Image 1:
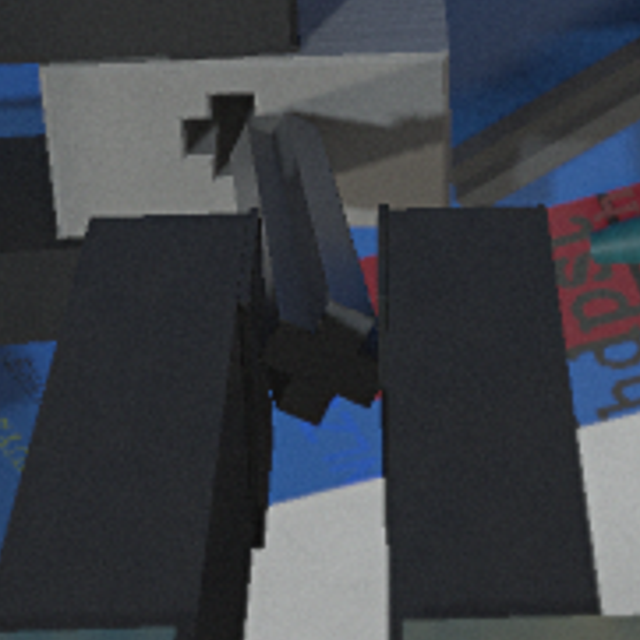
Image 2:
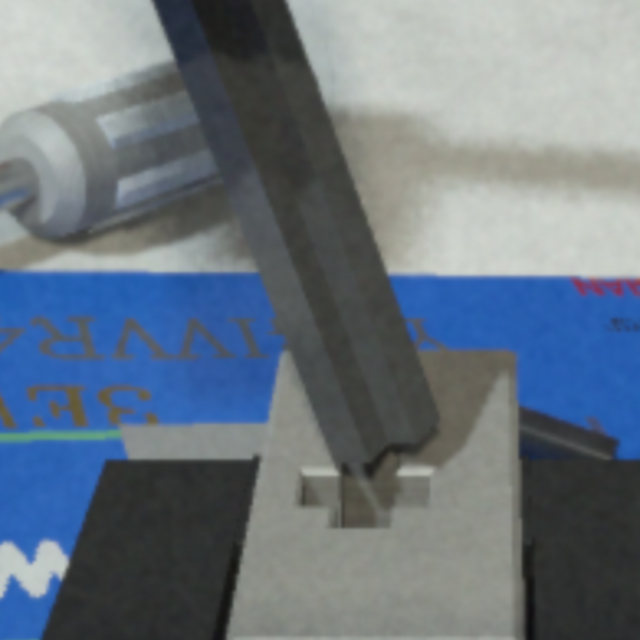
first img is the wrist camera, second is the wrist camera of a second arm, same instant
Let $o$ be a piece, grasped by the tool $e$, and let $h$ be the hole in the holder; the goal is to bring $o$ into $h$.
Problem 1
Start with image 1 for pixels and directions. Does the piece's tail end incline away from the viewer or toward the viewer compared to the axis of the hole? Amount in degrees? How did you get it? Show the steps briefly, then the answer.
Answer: Tip at x=279, y=158
50 mm back along its center line: x=316, y=325
If it were straight, that would be at x=267, y=487
The difference has a component of 142.9 px toward the viewer
At about 9.05 px/mm, that's 142.9 / 9.05 = 15.8 mm
Its tail end leans asin(15.8 / 50) = 18° that way, so its tip points away from the viewer
=> Toward, 18 degrees

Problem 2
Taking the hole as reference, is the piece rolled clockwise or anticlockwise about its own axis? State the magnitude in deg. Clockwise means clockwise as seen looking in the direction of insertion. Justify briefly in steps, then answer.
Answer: Across its tip, its midline runs from x=238, y=139 to x=321, y=177
Matched to the hole, that would run from x=233, y=162 to x=326, y=154
So it's rolled about 30° clockwise
=> Clockwise, 30 degrees

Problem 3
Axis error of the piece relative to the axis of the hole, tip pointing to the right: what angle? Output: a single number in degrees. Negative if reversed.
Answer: -4

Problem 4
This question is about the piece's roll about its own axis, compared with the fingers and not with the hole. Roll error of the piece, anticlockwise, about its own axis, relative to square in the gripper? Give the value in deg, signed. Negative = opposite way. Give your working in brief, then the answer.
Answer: Across its tip, its midline runs from x=238, y=139 to x=321, y=177
Square in the fingers, that would run from x=233, y=161 to x=326, y=155
So it's rolled about 29° clockwise
=> -29
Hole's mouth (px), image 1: x=235, y=137
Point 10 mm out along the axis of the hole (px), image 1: x=231, y=191
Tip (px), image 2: x=383, y=432
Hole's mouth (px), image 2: x=365, y=487
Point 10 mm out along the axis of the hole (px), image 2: x=362, y=386
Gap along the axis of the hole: 2.4 mm
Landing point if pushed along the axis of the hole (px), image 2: x=384, y=455
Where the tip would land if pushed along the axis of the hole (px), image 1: x=280, y=146

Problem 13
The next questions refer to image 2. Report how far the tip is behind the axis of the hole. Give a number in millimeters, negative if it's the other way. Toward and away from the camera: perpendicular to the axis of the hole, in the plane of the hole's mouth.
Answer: 4.7
